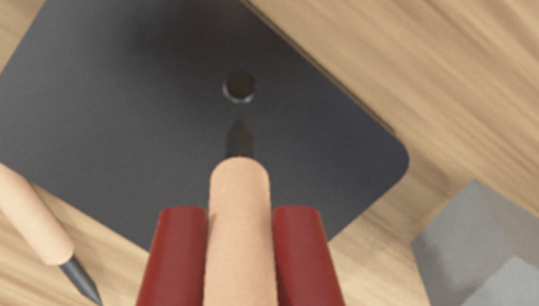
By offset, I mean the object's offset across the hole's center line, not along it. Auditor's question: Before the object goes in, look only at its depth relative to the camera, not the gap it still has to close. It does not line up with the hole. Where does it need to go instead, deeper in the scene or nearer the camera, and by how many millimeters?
Deeper in the scene, 0.7 mm

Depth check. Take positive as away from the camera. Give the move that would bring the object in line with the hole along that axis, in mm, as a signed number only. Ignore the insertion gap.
+0.7

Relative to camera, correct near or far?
Far
